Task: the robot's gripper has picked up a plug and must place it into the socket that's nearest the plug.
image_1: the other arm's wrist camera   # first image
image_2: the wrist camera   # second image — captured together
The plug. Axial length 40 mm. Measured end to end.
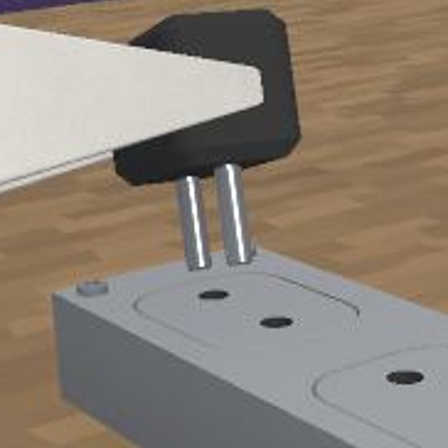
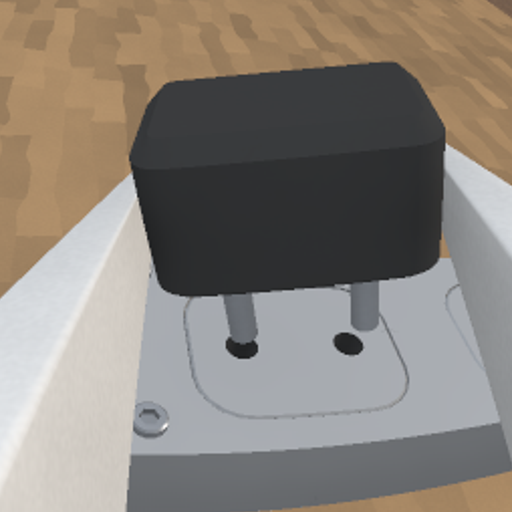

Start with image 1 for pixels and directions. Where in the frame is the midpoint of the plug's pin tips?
(219, 267)

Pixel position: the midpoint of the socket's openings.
(244, 308)

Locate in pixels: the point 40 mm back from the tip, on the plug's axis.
(187, 33)

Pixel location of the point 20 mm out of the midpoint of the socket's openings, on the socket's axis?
(238, 195)

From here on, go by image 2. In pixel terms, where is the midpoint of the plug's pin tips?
(304, 330)

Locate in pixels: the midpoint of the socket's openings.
(296, 345)

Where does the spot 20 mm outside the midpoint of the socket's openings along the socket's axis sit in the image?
(327, 258)

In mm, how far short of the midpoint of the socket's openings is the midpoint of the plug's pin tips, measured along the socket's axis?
8 mm

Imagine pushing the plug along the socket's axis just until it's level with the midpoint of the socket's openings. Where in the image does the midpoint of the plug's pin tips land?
(293, 361)

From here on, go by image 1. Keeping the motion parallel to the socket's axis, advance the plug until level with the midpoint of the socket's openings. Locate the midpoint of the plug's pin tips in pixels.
(221, 311)

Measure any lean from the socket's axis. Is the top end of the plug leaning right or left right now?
Left

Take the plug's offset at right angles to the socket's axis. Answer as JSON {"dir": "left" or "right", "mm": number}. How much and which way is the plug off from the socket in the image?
{"dir": "left", "mm": 4}

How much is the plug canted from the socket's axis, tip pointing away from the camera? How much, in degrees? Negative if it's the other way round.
-17.3

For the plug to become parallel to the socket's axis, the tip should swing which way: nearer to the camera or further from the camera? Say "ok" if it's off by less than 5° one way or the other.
further

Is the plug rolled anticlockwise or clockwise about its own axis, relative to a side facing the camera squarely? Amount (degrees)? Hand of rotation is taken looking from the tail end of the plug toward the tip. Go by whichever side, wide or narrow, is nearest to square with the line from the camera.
anticlockwise, 21.1°

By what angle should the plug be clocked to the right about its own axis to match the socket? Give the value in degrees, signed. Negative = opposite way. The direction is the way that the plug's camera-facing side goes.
+10.8

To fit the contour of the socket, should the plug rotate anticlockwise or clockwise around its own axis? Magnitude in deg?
anticlockwise, 10.8°

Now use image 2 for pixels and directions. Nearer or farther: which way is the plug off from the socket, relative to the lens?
Nearer
